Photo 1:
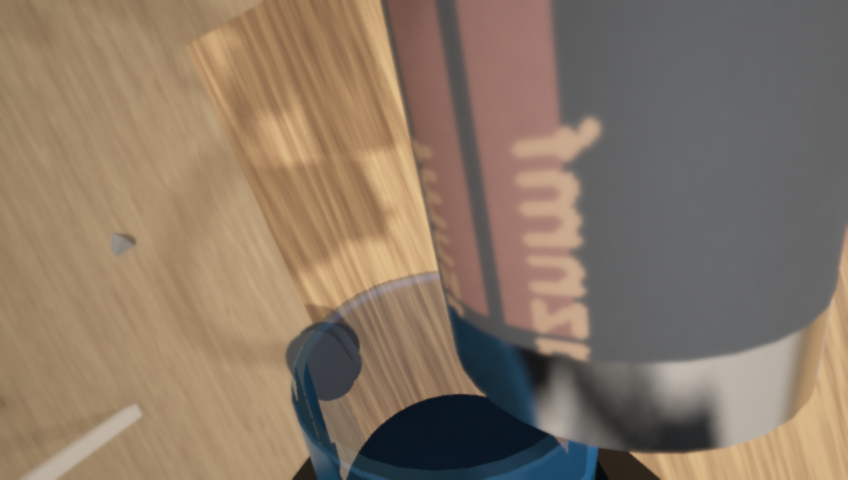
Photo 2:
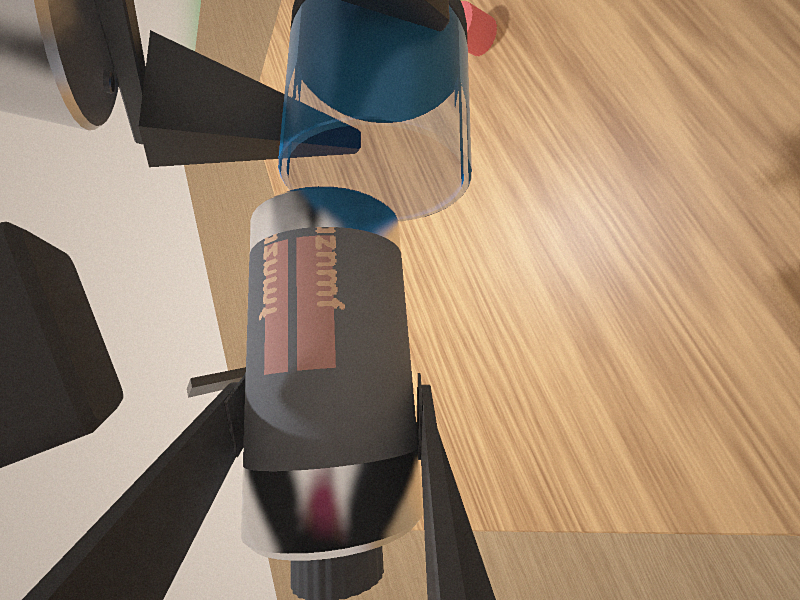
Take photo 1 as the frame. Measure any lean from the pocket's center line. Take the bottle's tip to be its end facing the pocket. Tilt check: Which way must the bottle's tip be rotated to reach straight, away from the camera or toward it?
The tip must be rotated 1.8° away from the camera.
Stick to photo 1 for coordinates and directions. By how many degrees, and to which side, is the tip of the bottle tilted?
6.0° to the right
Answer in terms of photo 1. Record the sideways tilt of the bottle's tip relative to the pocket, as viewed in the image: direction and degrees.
Right, 6.0°
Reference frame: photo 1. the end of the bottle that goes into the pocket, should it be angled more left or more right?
left
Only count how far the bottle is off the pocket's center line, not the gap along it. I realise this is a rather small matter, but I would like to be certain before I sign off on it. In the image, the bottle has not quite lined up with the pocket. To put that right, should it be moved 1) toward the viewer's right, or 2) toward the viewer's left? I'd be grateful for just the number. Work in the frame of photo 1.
2
